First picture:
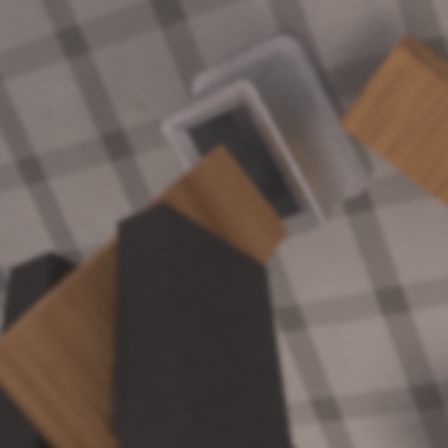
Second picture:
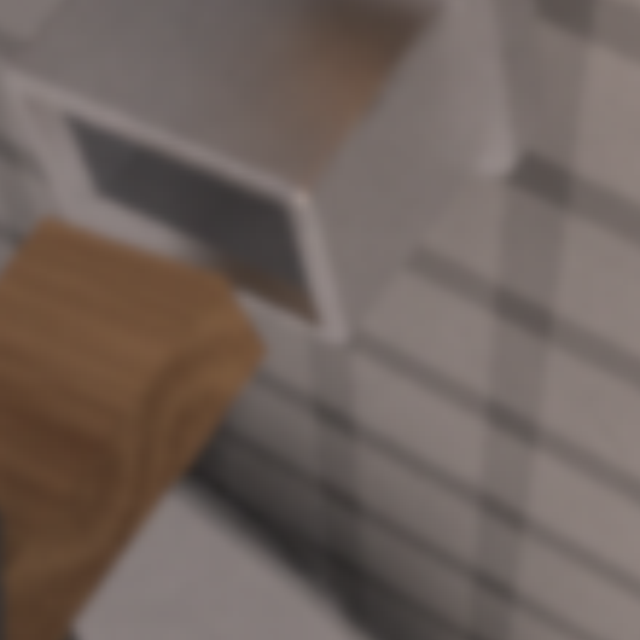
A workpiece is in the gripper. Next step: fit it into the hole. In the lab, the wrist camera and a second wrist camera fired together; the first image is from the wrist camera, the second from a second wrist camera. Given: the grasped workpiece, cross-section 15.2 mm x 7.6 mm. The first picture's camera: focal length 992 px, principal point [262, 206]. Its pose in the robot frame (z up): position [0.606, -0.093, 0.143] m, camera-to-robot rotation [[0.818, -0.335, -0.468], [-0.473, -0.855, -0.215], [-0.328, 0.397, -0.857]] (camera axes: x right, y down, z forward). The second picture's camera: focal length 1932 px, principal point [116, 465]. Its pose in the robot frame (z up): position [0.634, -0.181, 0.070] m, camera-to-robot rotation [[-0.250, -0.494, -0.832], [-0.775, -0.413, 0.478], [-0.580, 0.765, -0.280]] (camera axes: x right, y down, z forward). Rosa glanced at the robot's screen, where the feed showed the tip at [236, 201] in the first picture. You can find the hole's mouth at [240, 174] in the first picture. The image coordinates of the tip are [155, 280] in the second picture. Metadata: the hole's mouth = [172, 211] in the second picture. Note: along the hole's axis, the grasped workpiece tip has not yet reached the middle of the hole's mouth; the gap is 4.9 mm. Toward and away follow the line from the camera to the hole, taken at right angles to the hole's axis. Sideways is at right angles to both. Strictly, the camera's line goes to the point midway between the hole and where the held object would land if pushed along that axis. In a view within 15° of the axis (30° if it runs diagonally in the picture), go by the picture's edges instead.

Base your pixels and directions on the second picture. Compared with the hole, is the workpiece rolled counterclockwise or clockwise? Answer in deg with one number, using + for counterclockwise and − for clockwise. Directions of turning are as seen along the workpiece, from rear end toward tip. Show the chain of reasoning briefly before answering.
Across its tip, its midline runs from [71, 250] to [247, 313]
Matched to the hole, that would run from [62, 237] to [254, 326]
So it's rolled about 11° counterclockwise
Final answer: 11
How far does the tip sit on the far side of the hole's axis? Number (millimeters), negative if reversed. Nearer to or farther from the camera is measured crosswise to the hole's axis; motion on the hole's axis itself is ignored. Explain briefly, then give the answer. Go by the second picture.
The second picture: tip at [155, 280], hole at [172, 211]
The first picture: tip at [236, 201], hole at [240, 174]
Let g be the gap along the axis, d the offset away from the second picture's camera, and s the offset to the right in the second picture
s ≈ 1.8 mm
In the second picture it looks 4.0 mm out along the axis: 0.92 g + 0.39 d = 4.0
In the first picture it looks 2.1 mm across the axis (right is positive): -0.8 d + 0.6 s = 2.1
Solving: g = 4.9 mm, d = -1.3 mm
Final answer: -1.3
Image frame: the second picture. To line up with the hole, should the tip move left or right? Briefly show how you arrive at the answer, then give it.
Tip at [155, 280], hole at [172, 211]
Gap along the axis ≈ 4.9 mm
Pushed straight in, it lands at [200, 223]
Its miss has a component of 28.9 px right
Scale that way ≈ 15.82 px/mm
Offset = 28.9 / 15.82 = 1.8 mm
Final answer: Left
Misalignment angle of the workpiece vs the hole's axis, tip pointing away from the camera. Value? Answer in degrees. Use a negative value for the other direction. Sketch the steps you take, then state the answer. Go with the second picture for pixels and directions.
If it were straight, the workpiece would be seen about 69° from end-on
It's seen about 71° from end-on
Its rear end leans 71 - 69 = 2° away from the camera, so its tip points towards the camera
Final answer: -2
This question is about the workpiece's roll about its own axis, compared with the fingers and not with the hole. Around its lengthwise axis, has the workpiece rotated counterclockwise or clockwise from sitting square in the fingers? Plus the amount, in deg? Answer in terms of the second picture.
11° counterclockwise
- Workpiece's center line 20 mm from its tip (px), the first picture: [174, 268]
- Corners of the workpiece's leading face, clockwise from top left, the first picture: [184, 171], [221, 144], [289, 231], [251, 256]
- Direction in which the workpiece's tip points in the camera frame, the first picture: [0.36, -0.41, 0.84]
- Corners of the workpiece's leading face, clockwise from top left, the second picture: [45, 213], [224, 275], [270, 349], [95, 285]
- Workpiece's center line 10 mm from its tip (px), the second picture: [63, 405]
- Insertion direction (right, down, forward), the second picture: [0.58, -0.77, 0.28]
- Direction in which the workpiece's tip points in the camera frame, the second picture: [0.57, -0.78, 0.25]
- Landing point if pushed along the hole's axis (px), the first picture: [248, 188]
